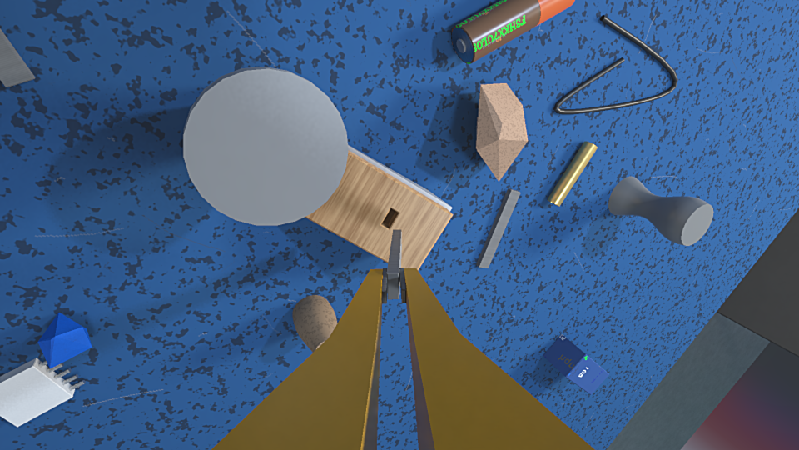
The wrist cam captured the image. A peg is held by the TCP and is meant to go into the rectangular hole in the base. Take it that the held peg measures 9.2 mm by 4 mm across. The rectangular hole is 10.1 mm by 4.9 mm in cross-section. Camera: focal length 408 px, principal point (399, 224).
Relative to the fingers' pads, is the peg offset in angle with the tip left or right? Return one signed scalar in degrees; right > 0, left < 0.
2
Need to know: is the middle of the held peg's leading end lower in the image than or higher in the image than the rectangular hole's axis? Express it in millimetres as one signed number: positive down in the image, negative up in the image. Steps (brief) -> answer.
Tip at (397, 238), rectangular hole at (390, 218)
Gap along the axis ≈ 22.6 mm
Pushed straight in, it lands at (394, 227)
Its miss has a component of 9.3 px down in the image
Scale that way ≈ 1.87 px/mm
Offset = 9.3 / 1.87 = 5.0 mm
Answer: 5.0
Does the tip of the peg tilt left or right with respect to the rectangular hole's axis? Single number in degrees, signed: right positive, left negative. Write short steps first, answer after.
Tip at (397, 238)
50 mm back along its center line: (394, 274)
If it were straight, that would be at (407, 274)
The difference has a component of 12.8 px left
At about 2.83 px/mm, that's 12.8 / 2.83 = 4.5 mm
Its rear end leans asin(4.5 / 50) = 5° that way, so its tip points right
Answer: 5
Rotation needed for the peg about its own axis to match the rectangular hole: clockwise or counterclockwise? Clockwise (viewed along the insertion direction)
Clockwise
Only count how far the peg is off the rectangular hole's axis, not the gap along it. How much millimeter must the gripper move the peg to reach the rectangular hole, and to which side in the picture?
2.4 mm to the left
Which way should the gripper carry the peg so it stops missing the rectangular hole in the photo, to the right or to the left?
It should carry it to the left.
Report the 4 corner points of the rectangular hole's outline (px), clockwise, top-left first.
(390, 208), (399, 212), (389, 229), (381, 224)
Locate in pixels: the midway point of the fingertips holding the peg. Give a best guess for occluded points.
(393, 273)
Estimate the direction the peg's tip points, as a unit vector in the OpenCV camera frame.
[0.02, -0.22, 0.98]
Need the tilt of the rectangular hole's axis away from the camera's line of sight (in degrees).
12 deg
